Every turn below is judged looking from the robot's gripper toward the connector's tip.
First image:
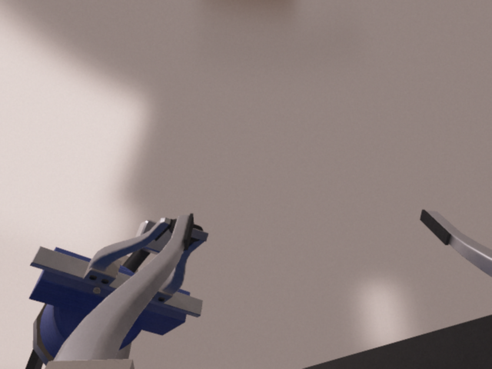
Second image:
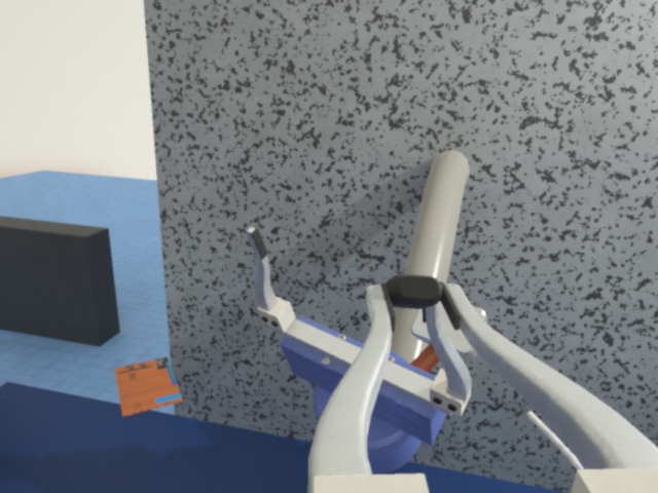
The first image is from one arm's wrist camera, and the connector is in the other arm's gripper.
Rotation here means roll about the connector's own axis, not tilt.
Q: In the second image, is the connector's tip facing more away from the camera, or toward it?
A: away
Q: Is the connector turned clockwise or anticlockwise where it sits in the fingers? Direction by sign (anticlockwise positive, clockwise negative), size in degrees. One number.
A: -5
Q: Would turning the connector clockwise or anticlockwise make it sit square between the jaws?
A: anticlockwise
